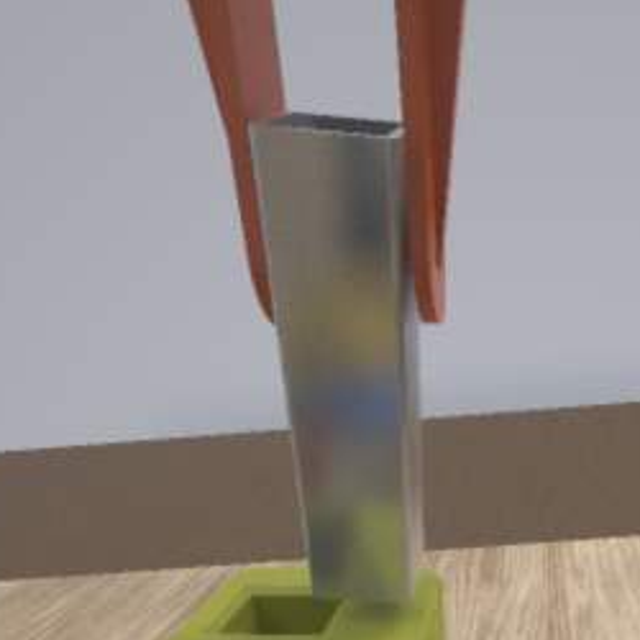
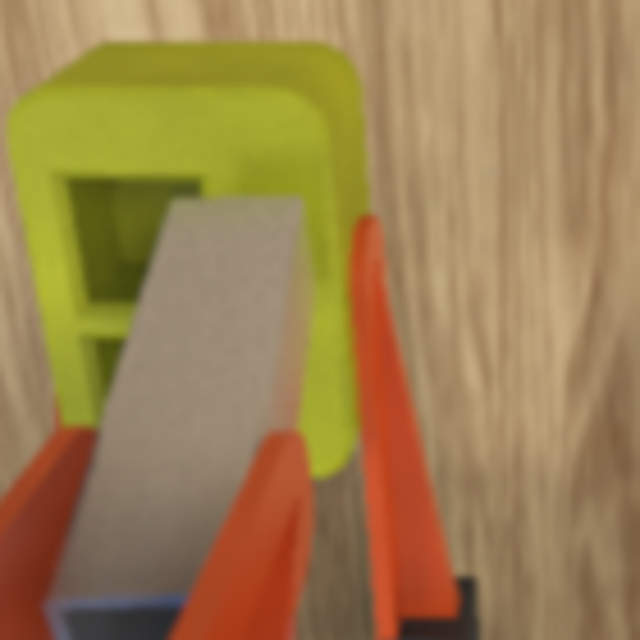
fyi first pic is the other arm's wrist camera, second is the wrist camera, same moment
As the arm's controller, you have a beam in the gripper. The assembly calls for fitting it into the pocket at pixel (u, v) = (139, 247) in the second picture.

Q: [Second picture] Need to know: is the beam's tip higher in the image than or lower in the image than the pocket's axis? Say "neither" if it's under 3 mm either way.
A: neither

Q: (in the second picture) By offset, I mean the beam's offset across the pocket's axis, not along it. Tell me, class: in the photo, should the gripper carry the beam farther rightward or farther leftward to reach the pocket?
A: It should carry it farther leftward.

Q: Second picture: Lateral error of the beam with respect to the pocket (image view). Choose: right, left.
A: Right

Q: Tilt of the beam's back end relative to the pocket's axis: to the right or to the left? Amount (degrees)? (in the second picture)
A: right, 5°

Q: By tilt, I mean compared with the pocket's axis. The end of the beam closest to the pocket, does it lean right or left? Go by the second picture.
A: It leans left.

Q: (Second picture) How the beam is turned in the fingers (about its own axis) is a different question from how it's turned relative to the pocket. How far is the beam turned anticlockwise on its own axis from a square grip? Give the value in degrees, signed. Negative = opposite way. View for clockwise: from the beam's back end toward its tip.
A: -1

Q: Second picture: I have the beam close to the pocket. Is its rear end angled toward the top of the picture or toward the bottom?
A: Bottom

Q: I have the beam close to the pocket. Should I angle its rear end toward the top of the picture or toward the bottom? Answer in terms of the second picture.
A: Top
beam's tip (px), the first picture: (370, 572)
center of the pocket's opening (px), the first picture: (282, 608)
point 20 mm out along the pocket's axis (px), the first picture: (266, 516)
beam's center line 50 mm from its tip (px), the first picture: (352, 324)
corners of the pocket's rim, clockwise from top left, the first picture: (249, 588), (344, 588), (319, 630), (212, 630)
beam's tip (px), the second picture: (244, 252)
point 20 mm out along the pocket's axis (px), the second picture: (97, 297)
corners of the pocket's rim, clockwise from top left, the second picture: (61, 182), (197, 183), (213, 309), (84, 307)
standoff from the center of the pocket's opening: 0.7 cm
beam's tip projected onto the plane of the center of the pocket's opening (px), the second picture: (255, 235)
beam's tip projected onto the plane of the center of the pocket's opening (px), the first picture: (373, 604)
